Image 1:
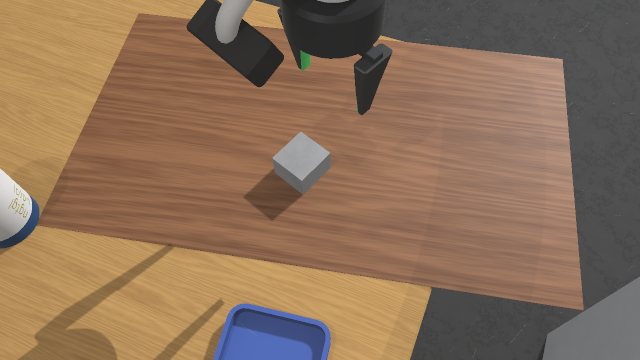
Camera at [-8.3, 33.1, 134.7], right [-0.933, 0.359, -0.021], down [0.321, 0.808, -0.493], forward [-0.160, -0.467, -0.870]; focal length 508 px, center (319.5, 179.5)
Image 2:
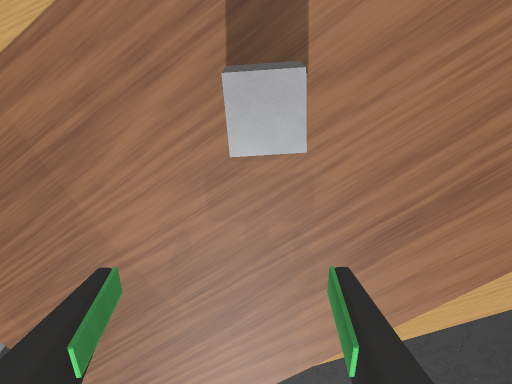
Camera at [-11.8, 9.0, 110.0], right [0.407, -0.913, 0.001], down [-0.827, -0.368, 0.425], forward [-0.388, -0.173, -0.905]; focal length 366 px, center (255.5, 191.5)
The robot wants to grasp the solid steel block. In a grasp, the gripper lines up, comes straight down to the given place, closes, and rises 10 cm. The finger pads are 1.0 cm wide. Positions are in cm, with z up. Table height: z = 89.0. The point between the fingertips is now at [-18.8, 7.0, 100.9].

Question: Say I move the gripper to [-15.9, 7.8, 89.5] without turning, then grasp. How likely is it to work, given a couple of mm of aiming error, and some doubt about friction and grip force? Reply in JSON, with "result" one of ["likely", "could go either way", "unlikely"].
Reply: {"result": "could go either way"}
